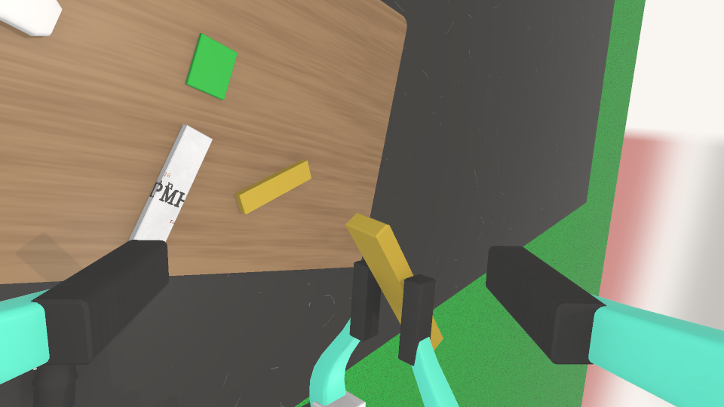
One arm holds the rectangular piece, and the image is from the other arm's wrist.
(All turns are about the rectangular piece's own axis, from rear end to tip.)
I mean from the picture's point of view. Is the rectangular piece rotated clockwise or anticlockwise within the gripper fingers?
clockwise
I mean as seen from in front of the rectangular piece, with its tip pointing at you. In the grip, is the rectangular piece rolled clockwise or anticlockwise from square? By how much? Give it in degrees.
7 degrees clockwise
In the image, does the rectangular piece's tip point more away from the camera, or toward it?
toward
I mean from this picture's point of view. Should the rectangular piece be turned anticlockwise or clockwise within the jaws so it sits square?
anticlockwise
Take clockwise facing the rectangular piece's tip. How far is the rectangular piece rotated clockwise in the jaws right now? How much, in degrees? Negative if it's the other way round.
7
